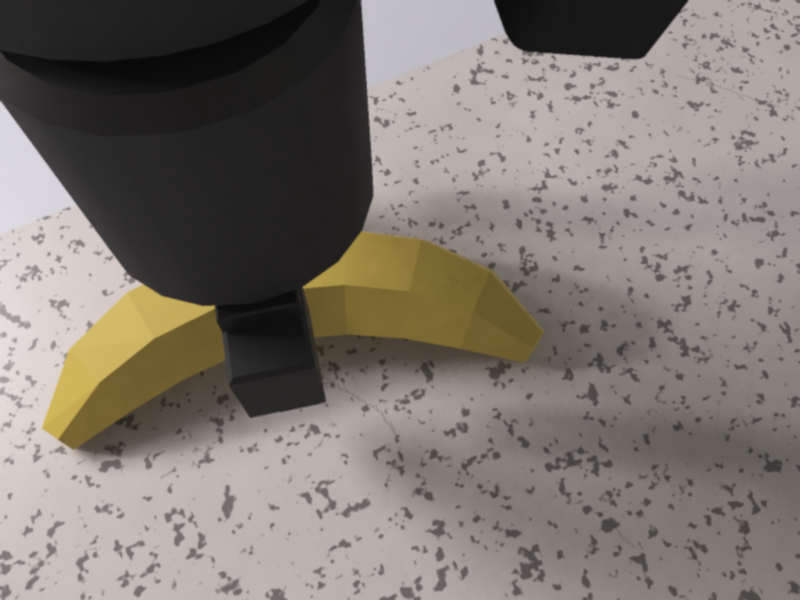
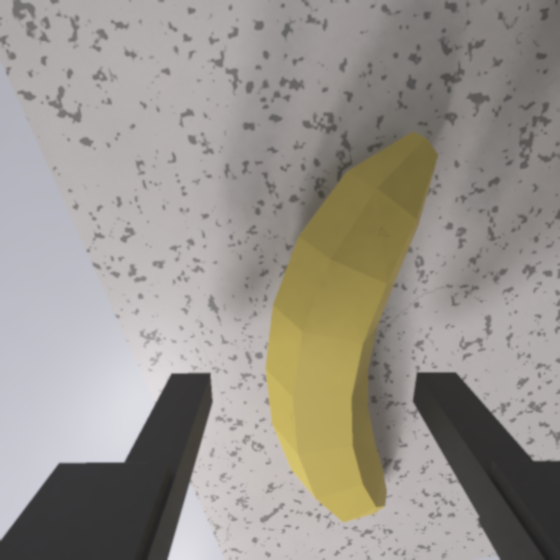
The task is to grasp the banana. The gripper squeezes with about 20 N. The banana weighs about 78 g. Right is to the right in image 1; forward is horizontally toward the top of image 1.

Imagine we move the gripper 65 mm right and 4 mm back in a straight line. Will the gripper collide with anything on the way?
No.
